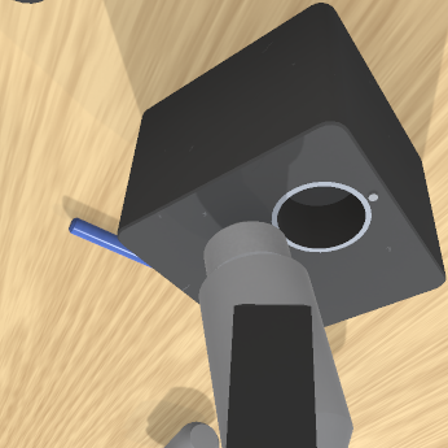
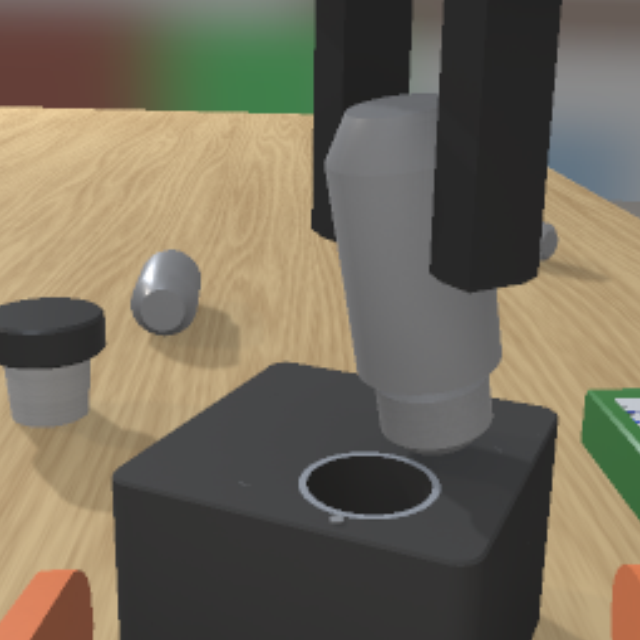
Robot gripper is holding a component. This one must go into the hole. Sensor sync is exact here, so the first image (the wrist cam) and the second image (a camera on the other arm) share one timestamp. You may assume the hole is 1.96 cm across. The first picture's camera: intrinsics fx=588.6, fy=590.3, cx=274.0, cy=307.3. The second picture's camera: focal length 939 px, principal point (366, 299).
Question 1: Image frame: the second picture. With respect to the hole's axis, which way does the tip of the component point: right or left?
Right

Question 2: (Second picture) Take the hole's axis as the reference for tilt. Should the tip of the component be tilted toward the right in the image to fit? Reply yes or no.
no

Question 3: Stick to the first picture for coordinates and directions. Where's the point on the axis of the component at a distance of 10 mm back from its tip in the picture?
(251, 276)

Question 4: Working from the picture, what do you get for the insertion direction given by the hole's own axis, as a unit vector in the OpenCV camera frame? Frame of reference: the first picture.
[0.00, -0.81, 0.58]

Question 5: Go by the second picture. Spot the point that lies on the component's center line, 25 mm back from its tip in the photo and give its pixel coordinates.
(421, 296)

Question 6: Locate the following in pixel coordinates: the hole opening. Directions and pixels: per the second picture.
(369, 483)

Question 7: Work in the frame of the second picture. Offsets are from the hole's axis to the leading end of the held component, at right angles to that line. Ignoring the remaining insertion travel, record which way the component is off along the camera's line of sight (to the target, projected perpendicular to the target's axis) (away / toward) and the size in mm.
Away, 14 mm

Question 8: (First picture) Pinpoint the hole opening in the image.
(321, 219)

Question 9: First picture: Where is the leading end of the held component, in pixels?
(243, 242)

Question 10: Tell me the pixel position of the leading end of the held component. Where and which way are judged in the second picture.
(438, 433)

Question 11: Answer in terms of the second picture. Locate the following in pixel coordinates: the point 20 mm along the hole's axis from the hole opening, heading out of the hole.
(373, 361)

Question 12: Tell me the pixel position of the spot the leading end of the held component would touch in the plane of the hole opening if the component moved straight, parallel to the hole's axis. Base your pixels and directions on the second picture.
(437, 447)

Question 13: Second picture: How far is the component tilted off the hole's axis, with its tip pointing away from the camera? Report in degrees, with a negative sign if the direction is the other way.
7

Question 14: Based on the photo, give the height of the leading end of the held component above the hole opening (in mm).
3

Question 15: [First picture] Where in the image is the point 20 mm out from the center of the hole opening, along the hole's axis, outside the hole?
(325, 291)

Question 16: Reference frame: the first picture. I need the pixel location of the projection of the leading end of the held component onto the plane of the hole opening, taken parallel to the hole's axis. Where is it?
(244, 233)

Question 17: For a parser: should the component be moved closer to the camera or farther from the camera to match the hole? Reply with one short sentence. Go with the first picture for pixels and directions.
It should be moved closer to the camera.

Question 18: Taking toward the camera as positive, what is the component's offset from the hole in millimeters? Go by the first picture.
-4 mm
